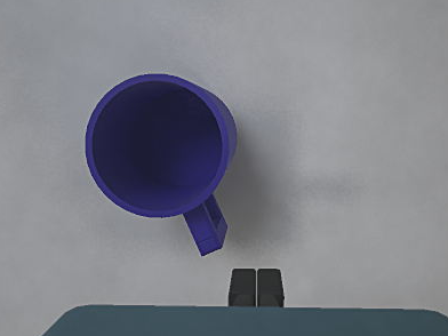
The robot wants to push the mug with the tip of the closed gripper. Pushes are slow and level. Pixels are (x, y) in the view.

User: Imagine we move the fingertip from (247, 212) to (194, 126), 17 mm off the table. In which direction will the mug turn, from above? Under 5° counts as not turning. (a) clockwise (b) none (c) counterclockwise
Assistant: c
